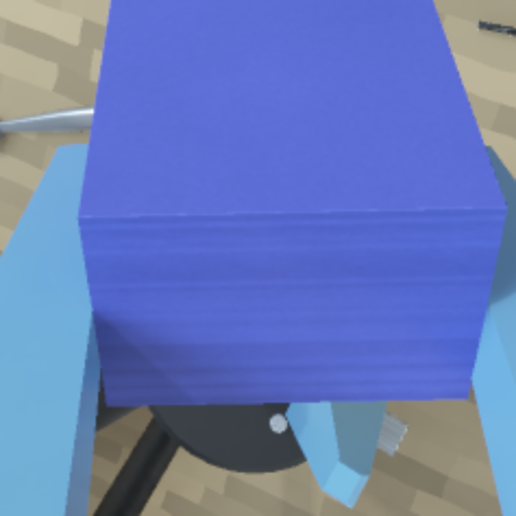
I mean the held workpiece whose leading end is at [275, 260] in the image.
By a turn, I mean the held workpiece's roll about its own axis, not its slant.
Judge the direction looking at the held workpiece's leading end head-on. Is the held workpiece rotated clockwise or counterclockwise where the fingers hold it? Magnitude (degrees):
0°
